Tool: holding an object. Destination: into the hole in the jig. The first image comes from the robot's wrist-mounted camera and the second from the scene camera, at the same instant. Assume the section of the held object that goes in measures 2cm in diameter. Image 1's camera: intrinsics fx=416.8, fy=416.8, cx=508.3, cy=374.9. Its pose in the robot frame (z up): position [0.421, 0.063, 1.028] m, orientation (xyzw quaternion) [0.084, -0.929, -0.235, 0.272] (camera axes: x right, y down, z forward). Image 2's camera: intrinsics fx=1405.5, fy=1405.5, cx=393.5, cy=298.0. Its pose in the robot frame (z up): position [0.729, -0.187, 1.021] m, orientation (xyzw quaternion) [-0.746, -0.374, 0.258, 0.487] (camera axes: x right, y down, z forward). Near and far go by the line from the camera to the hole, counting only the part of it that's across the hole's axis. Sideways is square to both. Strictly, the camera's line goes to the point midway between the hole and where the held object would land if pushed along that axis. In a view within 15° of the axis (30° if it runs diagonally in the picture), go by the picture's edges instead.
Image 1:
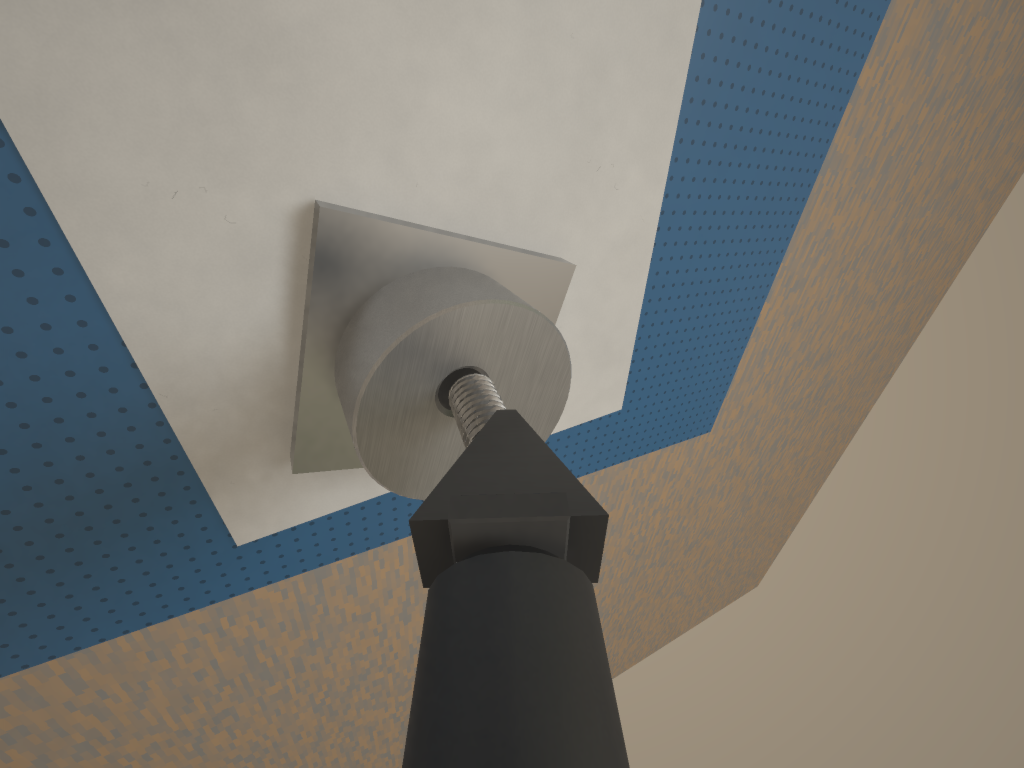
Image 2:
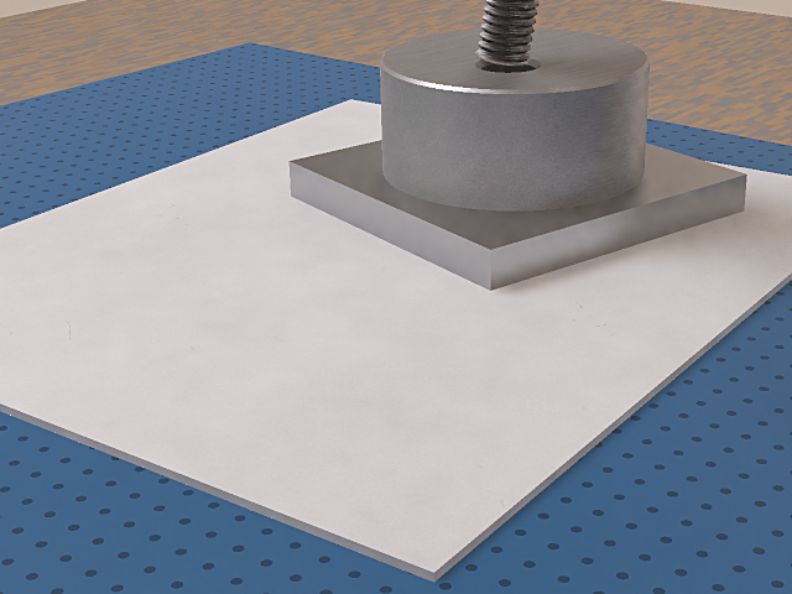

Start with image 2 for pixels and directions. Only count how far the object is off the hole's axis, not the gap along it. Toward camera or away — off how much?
1 mm away from the camera.
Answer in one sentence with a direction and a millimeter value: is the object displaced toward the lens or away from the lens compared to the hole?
It is displaced 1 mm away from the lens.
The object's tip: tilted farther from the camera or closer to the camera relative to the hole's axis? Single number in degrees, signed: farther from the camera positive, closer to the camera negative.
1
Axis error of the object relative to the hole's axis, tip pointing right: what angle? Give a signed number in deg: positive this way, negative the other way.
-9
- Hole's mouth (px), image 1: (463, 392)
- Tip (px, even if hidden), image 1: (471, 392)
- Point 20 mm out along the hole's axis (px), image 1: (484, 420)
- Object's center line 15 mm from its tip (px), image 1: (481, 416)
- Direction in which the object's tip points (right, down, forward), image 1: [-0.33, -0.57, 0.75]
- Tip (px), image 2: (501, 59)
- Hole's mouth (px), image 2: (508, 64)
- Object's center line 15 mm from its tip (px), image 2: (509, 18)
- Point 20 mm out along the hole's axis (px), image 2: (509, 9)
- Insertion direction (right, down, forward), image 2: [0.02, 0.92, 0.39]
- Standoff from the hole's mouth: 2 mm
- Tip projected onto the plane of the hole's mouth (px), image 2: (501, 63)
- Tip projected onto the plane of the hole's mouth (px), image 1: (469, 390)
